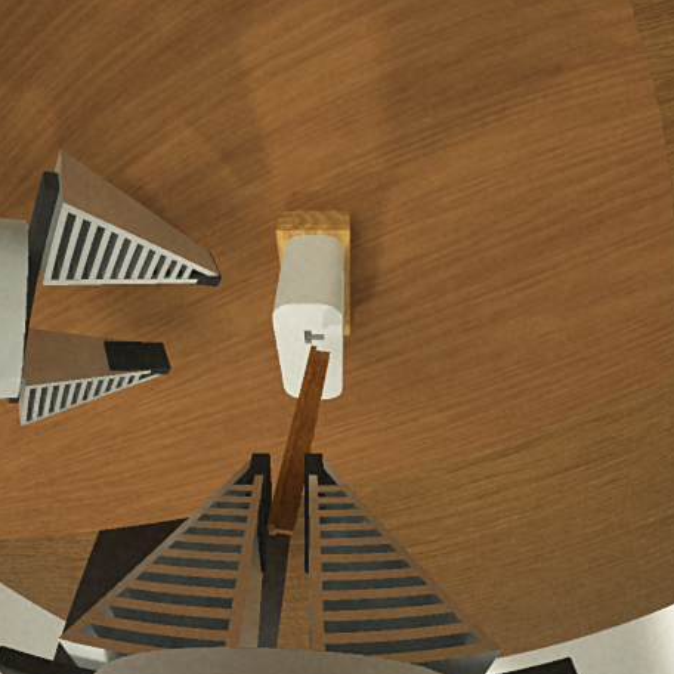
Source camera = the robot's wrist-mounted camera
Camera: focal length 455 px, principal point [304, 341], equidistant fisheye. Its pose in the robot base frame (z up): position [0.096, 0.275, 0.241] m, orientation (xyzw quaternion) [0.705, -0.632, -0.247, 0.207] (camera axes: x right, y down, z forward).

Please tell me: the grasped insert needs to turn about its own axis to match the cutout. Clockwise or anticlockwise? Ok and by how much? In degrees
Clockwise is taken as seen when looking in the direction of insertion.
Hard to tell from this view: somewhere between 5 degrees clockwise and 25 degrees anticlockwise. I'd look again from closer, or from another side.

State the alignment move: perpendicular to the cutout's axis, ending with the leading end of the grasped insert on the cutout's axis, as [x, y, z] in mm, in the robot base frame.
[-6.3, 2.9, -1.3]

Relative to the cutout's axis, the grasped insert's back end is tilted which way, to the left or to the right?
Left

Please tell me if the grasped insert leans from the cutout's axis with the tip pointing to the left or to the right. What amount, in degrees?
Right, 6 degrees

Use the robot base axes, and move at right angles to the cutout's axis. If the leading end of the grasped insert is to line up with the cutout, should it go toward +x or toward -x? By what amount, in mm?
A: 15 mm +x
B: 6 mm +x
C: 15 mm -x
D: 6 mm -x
D

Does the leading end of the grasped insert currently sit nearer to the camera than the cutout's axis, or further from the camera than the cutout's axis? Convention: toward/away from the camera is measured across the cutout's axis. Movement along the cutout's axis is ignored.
Nearer

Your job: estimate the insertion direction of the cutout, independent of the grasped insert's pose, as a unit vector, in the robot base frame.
[0.21, 0.03, -0.98]

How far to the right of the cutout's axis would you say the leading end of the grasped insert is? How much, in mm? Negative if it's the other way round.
3

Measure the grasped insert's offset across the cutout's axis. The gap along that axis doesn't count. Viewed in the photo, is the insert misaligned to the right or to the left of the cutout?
Right

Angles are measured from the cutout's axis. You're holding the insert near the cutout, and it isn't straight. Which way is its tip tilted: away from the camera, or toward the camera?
away
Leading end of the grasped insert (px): [320, 353]
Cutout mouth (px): [314, 337]
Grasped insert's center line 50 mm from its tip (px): [298, 451]
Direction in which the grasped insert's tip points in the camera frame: [0.17, -0.65, 0.74]
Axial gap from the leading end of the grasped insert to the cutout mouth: 14 mm
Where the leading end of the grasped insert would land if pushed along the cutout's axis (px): [322, 328]
